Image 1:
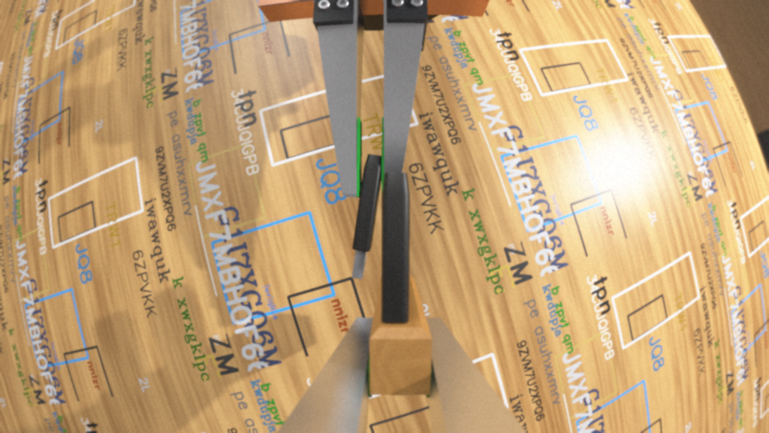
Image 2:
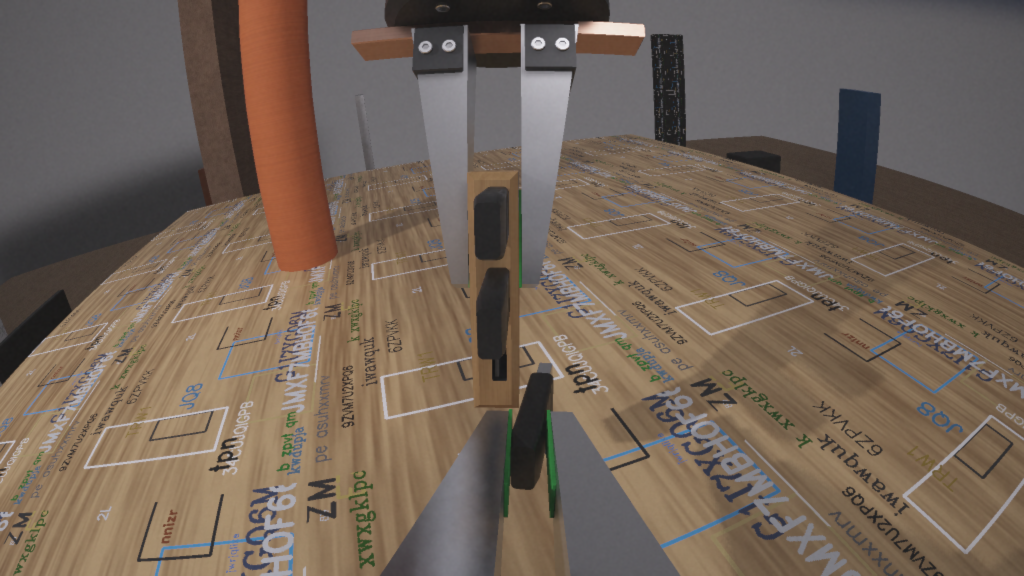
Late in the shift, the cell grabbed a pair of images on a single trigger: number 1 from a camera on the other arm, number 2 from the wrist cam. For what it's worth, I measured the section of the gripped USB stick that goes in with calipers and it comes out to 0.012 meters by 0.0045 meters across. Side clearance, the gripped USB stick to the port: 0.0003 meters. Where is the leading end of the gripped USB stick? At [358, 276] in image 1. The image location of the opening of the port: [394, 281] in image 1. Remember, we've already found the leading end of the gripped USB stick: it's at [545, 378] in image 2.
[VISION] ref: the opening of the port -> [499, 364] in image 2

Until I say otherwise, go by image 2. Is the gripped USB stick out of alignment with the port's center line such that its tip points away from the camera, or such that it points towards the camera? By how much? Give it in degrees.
1 degree towards

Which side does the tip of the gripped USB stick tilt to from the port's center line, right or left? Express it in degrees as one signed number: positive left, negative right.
-8

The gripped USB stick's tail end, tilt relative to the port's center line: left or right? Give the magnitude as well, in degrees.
8 degrees left

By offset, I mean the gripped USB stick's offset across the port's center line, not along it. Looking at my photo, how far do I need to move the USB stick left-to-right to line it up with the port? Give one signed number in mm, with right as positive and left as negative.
-15.7 mm

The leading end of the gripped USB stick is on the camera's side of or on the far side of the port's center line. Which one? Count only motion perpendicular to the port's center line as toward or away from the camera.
far side
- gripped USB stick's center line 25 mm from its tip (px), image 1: [366, 219]
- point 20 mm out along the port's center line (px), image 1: [394, 234]
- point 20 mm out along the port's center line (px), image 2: [495, 391]
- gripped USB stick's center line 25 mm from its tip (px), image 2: [536, 415]
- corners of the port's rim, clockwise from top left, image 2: [491, 347], [506, 347], [507, 381], [492, 381]
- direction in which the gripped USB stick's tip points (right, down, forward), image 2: [0.17, -0.26, 0.95]
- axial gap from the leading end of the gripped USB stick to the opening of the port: 0.0013 m
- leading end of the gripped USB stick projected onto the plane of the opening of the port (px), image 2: [545, 377]
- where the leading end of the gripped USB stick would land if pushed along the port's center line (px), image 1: [358, 279]
